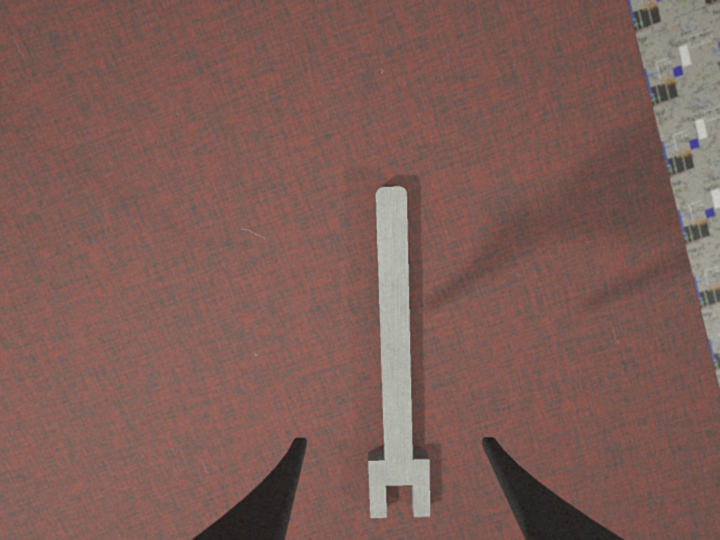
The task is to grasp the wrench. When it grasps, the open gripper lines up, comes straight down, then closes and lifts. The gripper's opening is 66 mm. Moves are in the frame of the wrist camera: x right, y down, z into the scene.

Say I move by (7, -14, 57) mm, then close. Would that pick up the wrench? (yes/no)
yes

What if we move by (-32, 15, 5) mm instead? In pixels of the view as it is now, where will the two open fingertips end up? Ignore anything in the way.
(225, 475) and (394, 474)

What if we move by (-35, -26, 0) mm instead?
(215, 373) and (389, 372)

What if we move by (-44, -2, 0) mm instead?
(190, 435) and (364, 435)

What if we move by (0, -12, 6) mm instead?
(308, 405) and (477, 405)

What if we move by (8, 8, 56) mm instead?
(336, 415) and (467, 414)

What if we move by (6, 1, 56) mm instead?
(332, 401) and (462, 401)
